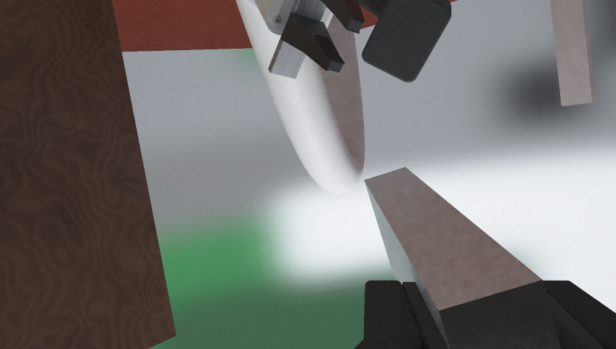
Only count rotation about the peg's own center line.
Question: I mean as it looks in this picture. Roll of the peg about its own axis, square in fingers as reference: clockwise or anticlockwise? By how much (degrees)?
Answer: anticlockwise, 18 degrees
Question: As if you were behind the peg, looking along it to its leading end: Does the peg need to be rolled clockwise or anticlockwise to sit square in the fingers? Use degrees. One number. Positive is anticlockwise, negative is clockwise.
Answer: -18
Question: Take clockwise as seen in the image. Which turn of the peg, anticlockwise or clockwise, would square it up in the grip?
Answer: clockwise
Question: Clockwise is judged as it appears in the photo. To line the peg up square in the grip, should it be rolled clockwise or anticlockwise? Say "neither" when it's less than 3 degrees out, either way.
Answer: clockwise
